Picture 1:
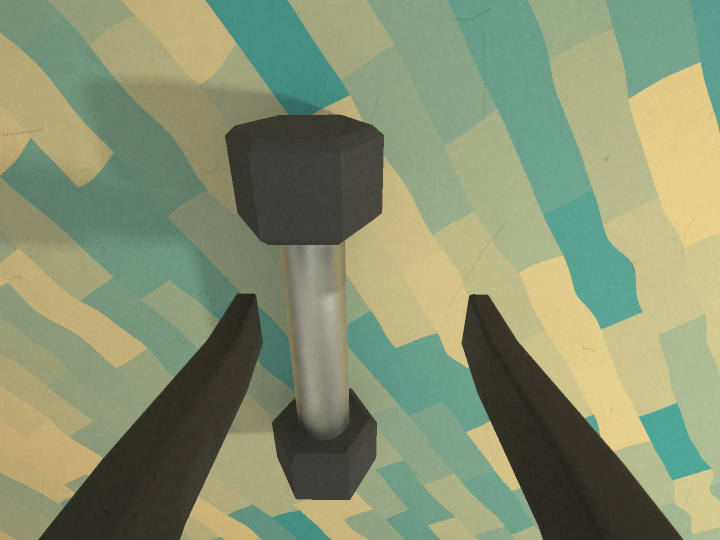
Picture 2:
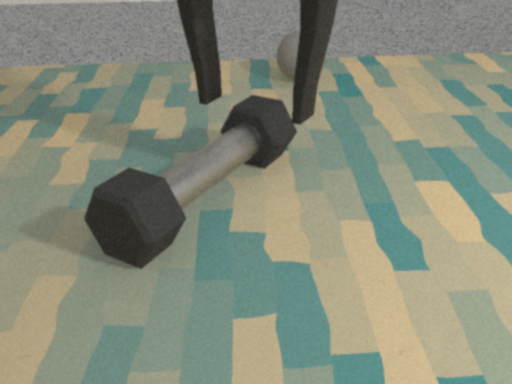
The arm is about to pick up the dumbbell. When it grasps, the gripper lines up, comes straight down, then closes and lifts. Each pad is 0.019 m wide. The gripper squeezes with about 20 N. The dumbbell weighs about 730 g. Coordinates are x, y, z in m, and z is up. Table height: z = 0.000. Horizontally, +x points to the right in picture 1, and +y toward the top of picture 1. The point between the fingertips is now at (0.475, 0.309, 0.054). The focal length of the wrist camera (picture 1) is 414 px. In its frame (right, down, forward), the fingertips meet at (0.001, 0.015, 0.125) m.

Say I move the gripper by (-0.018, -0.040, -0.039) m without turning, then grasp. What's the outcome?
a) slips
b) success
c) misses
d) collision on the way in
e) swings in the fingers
b

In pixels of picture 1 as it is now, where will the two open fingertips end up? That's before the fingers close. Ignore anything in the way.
(248, 339) and (391, 340)
